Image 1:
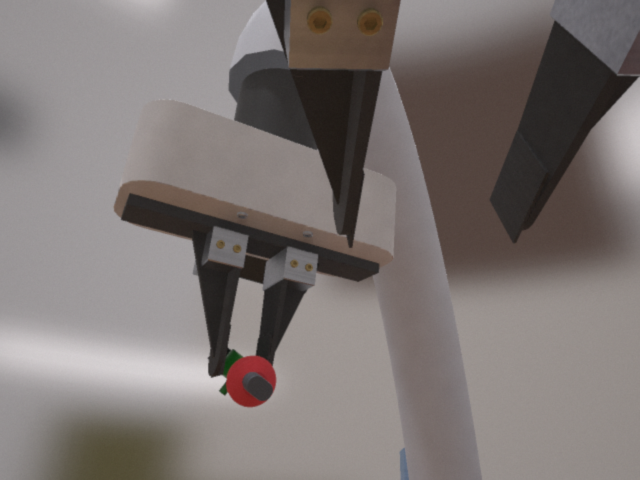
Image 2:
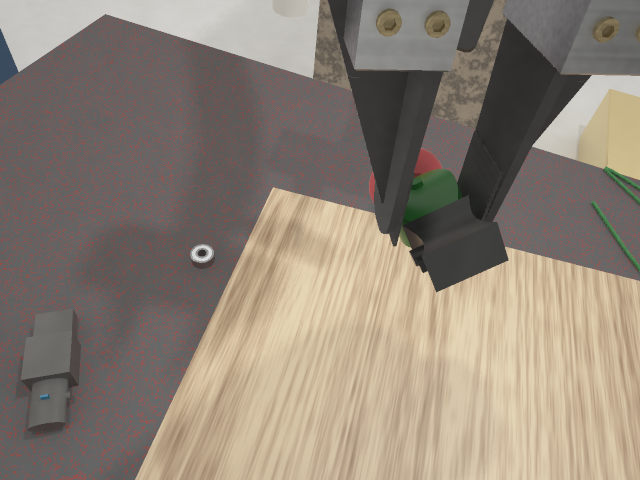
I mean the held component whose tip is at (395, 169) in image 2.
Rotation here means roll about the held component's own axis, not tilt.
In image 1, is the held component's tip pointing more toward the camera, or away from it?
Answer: Toward

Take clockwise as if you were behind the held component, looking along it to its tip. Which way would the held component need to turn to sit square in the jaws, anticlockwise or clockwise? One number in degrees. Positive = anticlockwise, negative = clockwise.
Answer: -26.3

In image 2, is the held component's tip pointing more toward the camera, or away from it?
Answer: Away
